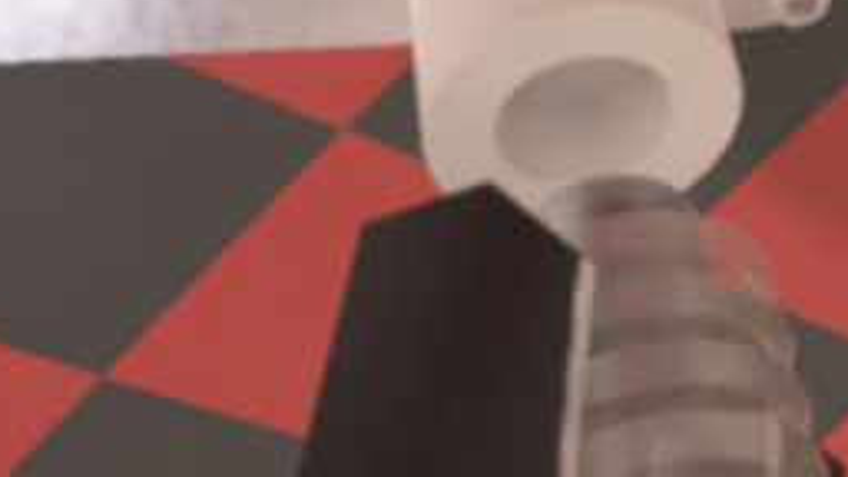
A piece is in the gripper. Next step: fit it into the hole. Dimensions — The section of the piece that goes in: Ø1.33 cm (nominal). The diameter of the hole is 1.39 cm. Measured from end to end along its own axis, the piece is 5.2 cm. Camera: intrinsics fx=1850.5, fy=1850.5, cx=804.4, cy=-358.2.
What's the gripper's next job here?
It's lined up and straight, so push it straight in.
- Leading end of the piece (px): (606, 235)
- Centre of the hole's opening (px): (585, 121)
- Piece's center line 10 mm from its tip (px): (627, 353)
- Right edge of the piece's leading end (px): (692, 214)
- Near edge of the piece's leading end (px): (595, 177)
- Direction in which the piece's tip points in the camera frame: [-0.23, -0.54, 0.81]
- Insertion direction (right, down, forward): [-0.23, -0.54, 0.81]
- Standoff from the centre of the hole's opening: 10.8 mm
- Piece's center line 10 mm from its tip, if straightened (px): (627, 353)
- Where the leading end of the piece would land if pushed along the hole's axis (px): (585, 121)
